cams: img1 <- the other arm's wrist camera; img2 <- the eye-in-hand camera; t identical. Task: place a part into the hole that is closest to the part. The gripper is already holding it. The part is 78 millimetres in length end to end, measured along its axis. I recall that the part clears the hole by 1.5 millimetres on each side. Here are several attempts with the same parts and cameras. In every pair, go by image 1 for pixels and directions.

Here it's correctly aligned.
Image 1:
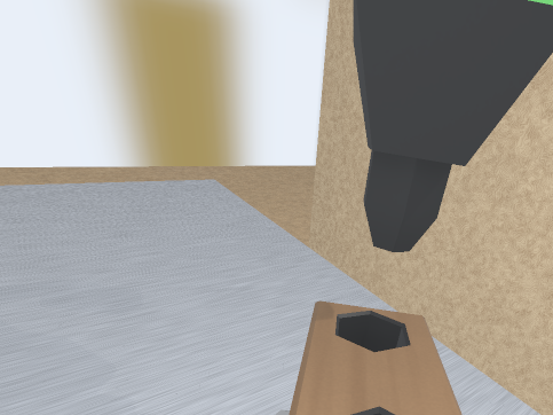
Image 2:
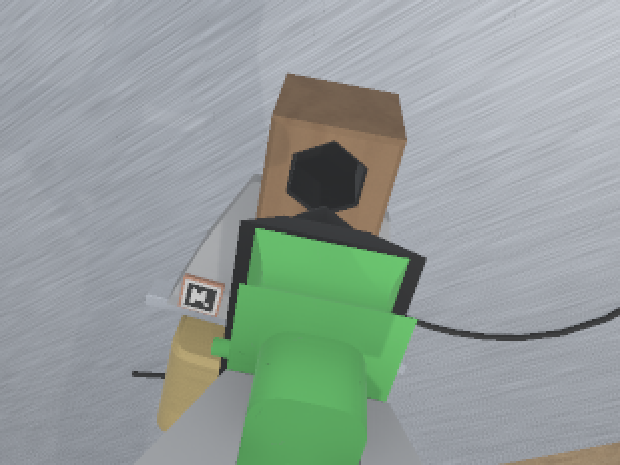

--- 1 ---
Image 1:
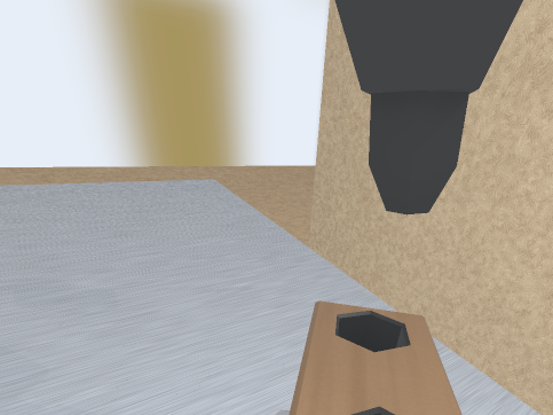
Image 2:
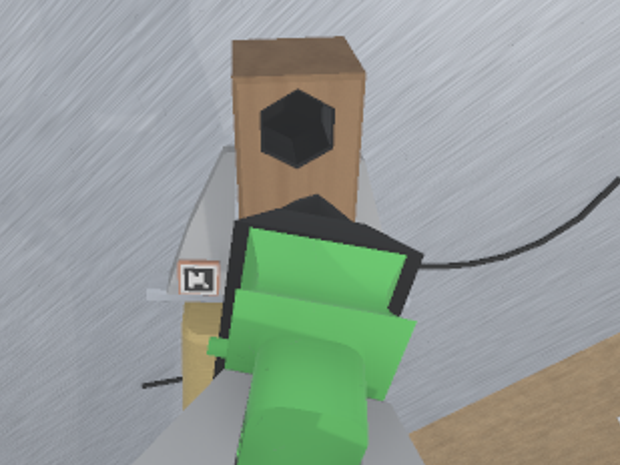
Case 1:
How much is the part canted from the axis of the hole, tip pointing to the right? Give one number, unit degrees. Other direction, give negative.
8

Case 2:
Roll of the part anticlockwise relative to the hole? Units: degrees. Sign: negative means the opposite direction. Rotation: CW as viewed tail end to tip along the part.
-10
